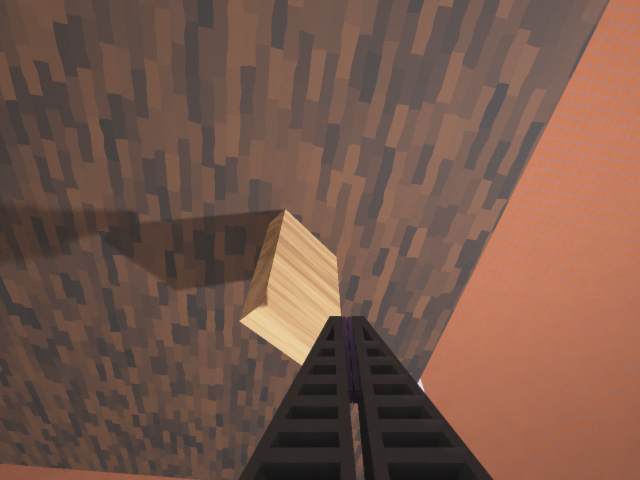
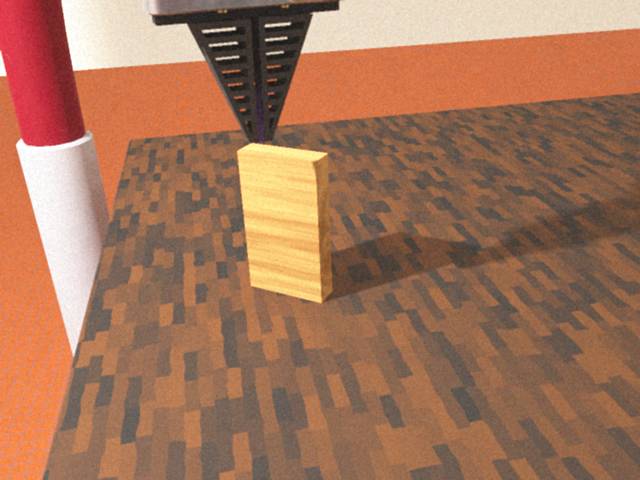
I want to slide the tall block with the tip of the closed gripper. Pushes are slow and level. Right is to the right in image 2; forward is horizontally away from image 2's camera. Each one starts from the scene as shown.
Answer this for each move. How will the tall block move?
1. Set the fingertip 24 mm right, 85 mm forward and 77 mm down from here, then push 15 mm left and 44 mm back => It starts to tip over.
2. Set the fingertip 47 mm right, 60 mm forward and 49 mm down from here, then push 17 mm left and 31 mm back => It starts to tip over.
